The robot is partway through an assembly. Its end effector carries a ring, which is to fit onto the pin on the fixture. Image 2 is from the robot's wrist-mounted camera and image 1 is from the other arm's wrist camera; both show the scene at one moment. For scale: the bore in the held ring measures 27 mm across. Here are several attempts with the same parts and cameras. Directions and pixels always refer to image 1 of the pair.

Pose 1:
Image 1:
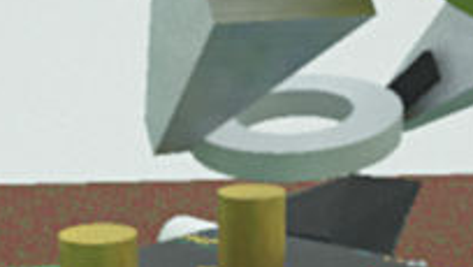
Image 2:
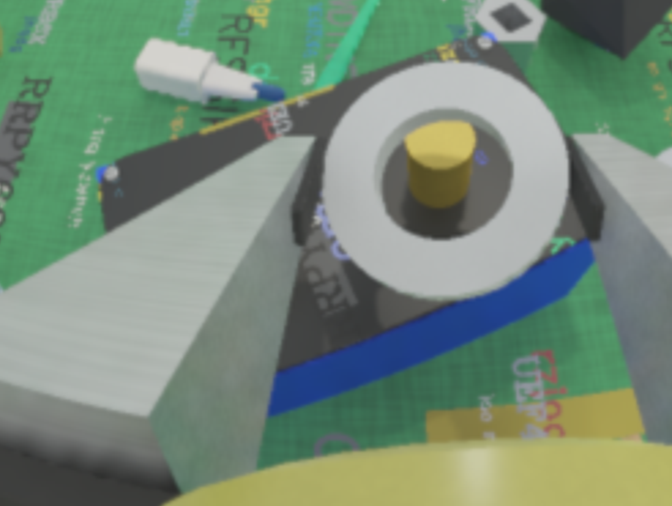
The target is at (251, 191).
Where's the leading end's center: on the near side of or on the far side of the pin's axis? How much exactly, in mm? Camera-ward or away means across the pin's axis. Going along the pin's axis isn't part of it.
17.4 mm to the near side

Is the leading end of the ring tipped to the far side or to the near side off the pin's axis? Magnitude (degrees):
12.3° to the far side

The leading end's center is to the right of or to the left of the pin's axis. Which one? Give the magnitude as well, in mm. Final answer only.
10.0 mm right

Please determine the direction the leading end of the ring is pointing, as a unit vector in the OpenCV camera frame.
[0.09, 0.89, 0.44]

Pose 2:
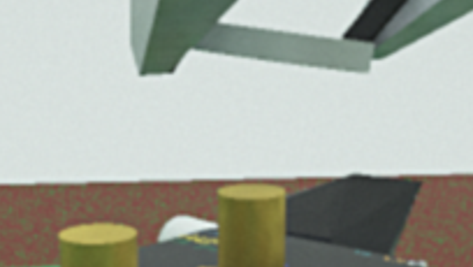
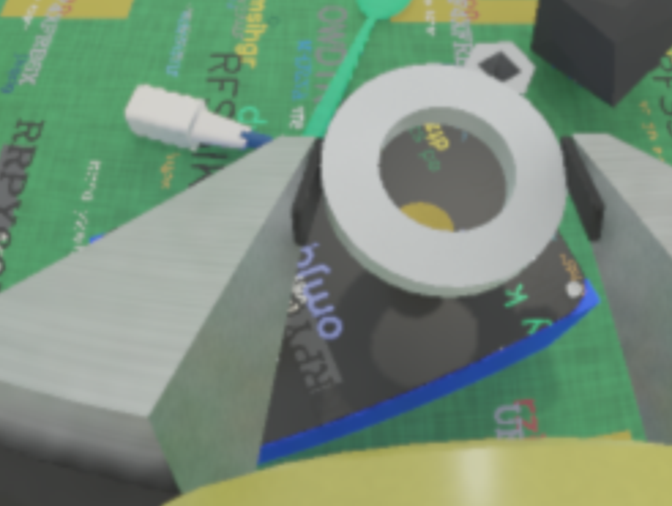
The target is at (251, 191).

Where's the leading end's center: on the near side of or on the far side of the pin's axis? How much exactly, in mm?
1.6 mm to the far side

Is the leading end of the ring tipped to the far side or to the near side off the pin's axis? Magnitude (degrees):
5.3° to the near side

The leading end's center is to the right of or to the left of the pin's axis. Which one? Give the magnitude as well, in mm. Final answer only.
4.2 mm right

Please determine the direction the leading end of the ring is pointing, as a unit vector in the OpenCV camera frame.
[-0.13, 0.98, 0.16]
